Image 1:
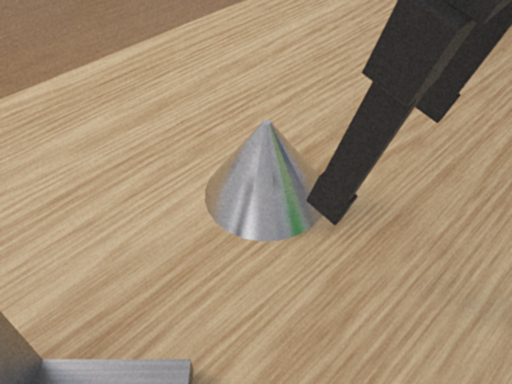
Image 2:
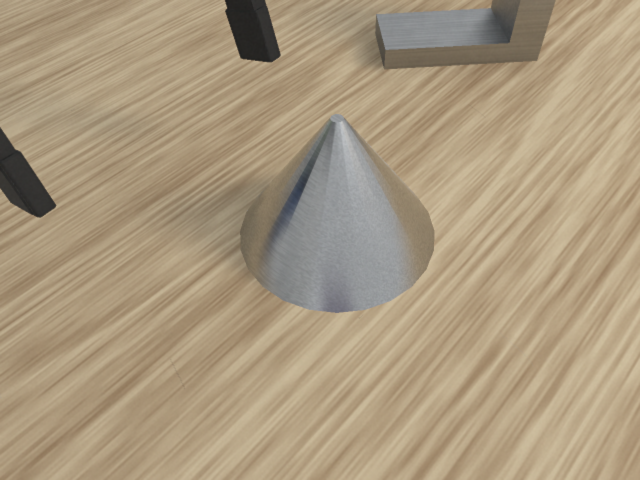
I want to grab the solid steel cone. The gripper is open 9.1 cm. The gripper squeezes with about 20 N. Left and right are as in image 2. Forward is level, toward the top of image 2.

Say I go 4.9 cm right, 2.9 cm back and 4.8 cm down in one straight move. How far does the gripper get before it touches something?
About 4.6 cm
